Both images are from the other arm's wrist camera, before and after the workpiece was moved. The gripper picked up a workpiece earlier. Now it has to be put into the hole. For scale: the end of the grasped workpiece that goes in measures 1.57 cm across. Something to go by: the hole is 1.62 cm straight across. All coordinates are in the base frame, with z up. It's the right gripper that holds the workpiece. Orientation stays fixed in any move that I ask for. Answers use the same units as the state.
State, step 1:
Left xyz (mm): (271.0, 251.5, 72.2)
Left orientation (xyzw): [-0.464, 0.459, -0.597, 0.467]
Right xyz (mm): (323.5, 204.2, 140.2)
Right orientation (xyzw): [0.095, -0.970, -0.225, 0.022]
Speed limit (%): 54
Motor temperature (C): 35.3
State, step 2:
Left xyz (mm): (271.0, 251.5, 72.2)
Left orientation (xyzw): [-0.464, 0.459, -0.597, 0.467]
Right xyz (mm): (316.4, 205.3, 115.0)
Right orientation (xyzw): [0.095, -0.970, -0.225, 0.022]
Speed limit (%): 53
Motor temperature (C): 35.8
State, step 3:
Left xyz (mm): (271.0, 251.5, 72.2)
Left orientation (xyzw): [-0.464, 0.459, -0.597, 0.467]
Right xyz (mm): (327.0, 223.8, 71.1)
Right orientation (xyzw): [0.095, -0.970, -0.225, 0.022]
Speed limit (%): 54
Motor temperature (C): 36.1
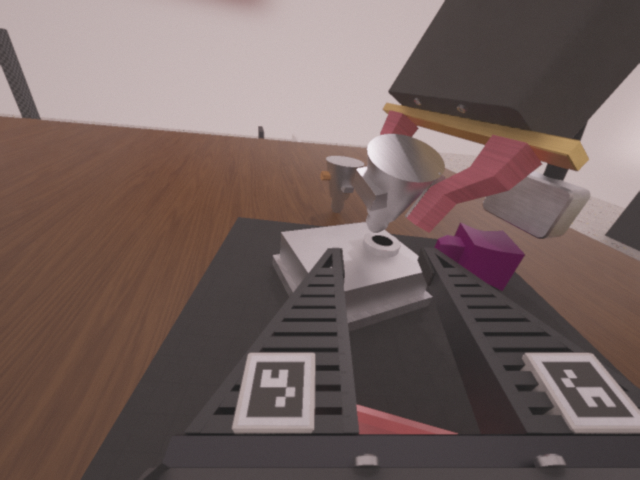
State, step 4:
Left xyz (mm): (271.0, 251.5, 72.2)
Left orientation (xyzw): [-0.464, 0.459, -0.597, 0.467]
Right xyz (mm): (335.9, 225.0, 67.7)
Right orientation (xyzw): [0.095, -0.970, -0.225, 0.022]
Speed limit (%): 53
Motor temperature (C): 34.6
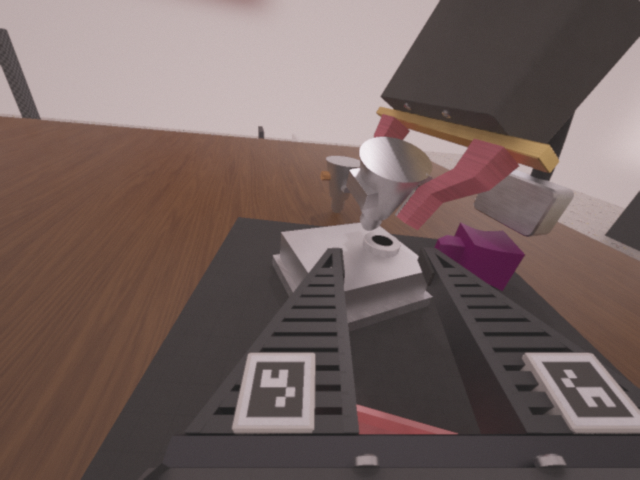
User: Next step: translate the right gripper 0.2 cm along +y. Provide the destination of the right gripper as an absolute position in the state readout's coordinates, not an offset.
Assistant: (335.9, 227.0, 67.7)
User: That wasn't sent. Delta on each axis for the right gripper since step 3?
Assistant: (8.9, 1.2, -3.4)
